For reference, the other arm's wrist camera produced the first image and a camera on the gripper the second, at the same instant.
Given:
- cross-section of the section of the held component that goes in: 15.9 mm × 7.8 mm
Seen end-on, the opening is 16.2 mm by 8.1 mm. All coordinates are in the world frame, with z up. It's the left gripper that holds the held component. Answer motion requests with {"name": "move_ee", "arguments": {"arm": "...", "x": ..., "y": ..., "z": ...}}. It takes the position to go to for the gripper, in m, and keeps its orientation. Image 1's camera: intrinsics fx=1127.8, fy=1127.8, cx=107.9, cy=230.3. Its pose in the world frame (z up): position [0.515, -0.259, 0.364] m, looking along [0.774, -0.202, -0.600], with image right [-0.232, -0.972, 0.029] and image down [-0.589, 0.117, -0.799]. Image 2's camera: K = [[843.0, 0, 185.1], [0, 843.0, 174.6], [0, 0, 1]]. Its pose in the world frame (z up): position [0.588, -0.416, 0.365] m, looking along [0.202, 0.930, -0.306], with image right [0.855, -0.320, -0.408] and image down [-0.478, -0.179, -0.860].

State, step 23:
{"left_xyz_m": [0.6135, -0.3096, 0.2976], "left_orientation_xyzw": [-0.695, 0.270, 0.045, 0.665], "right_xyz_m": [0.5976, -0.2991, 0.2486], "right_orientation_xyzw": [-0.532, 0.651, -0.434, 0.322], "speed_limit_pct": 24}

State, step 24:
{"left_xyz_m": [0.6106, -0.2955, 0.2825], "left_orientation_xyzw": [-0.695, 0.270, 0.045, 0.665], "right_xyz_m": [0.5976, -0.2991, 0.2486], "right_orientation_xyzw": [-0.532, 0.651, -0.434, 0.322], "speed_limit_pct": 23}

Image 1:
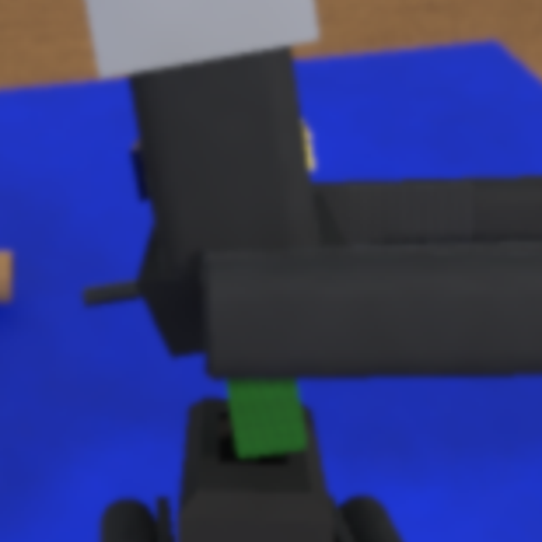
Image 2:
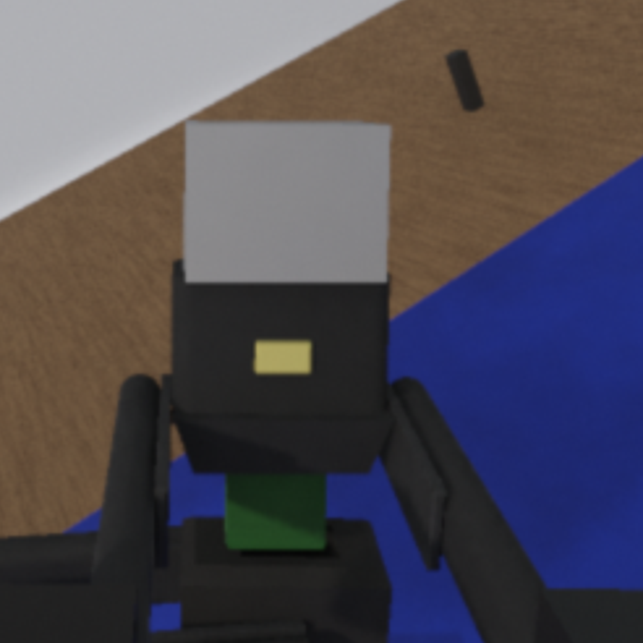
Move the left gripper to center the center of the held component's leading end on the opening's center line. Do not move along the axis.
{"name": "move_ee", "arguments": {"arm": "left", "x": 0.6136, "y": -0.2944, "z": 0.2812}}
